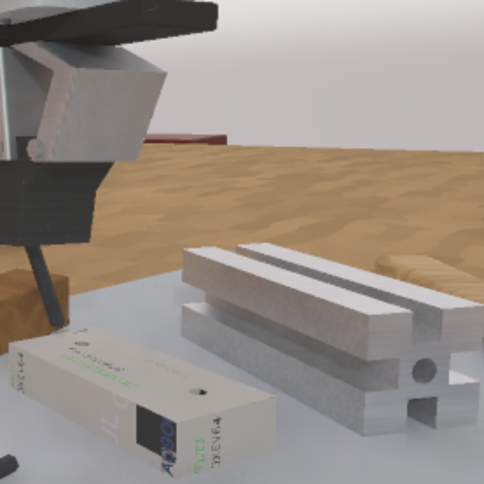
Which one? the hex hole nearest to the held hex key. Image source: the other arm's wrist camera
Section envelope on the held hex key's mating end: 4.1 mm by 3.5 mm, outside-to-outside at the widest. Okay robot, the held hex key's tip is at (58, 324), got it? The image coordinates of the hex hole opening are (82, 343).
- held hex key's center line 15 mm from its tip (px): (41, 274)
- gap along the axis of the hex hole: 7.7 mm
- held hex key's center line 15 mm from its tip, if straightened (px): (58, 271)
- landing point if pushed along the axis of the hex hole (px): (58, 351)
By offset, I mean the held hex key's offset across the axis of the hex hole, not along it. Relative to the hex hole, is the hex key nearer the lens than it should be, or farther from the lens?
Nearer
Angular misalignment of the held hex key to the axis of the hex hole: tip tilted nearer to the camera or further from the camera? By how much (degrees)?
5° further
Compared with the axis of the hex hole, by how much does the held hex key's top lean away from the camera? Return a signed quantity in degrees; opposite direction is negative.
-5
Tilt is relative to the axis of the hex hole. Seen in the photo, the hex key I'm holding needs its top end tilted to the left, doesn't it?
No
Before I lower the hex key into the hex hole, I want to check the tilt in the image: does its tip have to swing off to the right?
No
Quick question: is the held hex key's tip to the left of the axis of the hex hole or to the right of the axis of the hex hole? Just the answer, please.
left
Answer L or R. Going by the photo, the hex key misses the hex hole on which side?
L
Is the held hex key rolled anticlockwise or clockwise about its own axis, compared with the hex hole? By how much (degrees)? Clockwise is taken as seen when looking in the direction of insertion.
Unclear from this view: somewhere between 19° clockwise and 34° anticlockwise. A closer look or another angle would help.
